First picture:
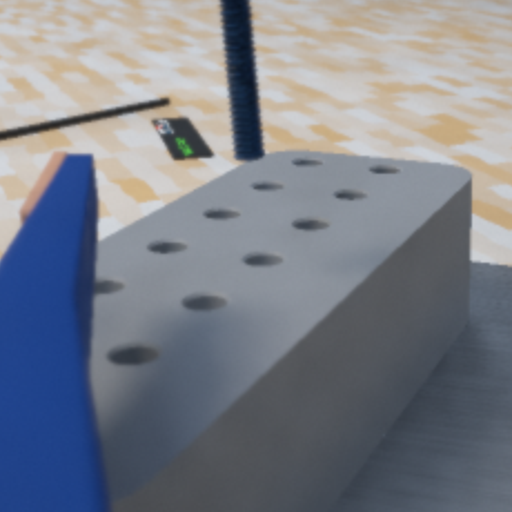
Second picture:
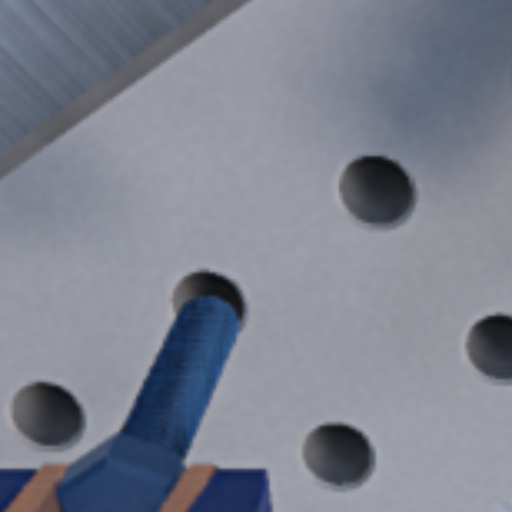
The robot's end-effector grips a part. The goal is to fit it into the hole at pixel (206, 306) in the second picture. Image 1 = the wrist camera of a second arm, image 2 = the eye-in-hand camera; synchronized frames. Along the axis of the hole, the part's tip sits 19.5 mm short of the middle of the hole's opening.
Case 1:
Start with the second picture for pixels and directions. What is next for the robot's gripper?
Tilt the part's back end 3° to the left, pivoting on its tip. Move the part 5.3 mm to the left and 5.9 mm toward the bottom of the picture. Then push it straight in.
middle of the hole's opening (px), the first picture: (264, 258)
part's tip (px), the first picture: (249, 157)
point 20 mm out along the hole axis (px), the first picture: (259, 141)
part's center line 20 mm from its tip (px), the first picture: (237, 27)
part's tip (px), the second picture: (208, 322)
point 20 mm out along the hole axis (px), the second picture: (152, 392)
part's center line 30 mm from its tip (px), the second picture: (135, 483)
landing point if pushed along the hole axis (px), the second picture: (257, 243)
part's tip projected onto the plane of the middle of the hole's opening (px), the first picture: (254, 275)
